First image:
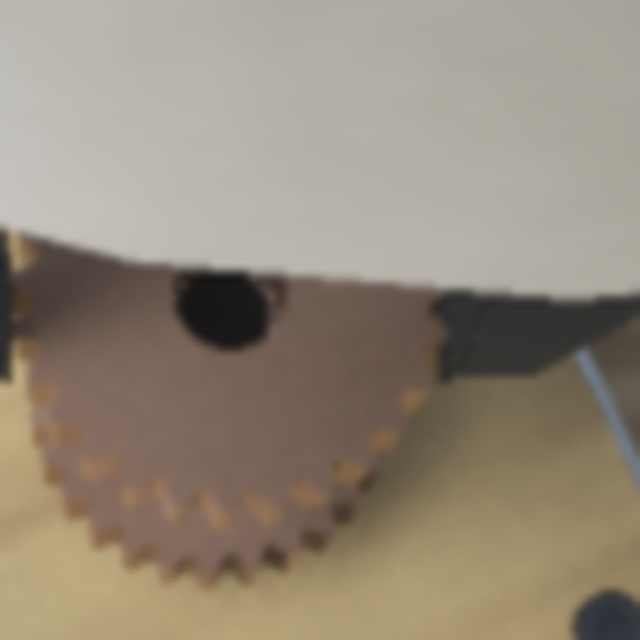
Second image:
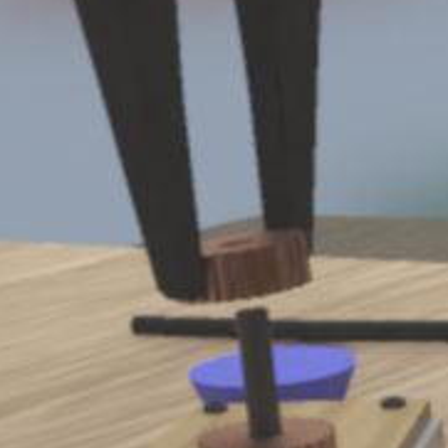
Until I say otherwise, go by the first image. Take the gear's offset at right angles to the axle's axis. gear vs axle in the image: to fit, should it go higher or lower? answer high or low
high
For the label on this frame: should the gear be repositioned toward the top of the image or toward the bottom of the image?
Top
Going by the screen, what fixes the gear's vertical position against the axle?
Bring it higher
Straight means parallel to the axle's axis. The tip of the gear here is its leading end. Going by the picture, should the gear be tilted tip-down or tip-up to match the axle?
tip-down
